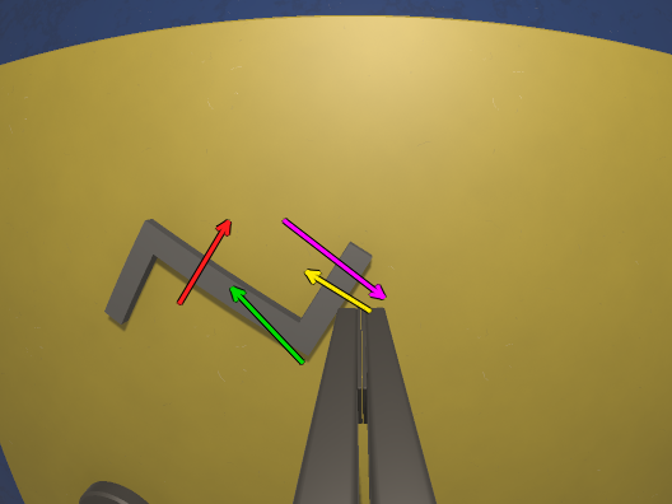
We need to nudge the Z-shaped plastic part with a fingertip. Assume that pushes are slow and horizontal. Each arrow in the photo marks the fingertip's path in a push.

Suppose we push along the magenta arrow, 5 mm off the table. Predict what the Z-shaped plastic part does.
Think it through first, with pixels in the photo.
The push goes from (284, 221) to (382, 296).
In the photo, it goes mostly right.
The center of mass is at (225, 286).
The push's line passes above the center of mass.
Pushing right, above the center of mass, turns it clockwise.
Answer: It slides, and turns clockwise by about 15° (seen from above).
